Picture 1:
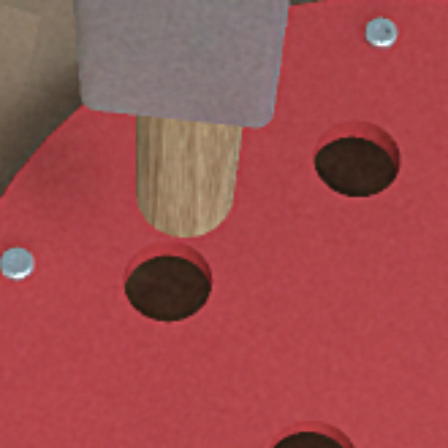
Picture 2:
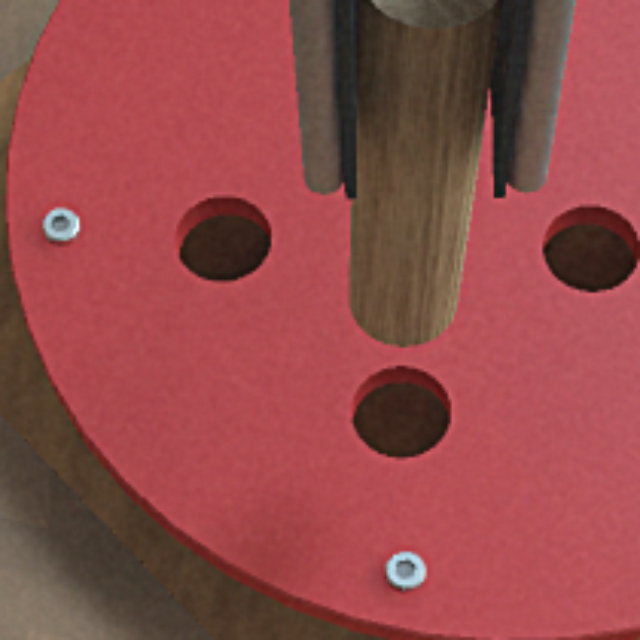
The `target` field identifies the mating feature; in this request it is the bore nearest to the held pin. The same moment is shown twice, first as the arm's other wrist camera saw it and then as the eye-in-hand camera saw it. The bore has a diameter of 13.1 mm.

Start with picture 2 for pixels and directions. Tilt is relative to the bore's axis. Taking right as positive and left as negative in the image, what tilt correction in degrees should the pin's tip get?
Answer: 2°

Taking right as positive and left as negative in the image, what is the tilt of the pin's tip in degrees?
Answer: -2°

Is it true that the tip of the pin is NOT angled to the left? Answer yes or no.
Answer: no

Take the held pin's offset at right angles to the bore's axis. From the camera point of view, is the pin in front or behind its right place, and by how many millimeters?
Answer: Behind, 2.0 mm

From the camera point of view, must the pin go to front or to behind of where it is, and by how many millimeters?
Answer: To front, 2.0 mm
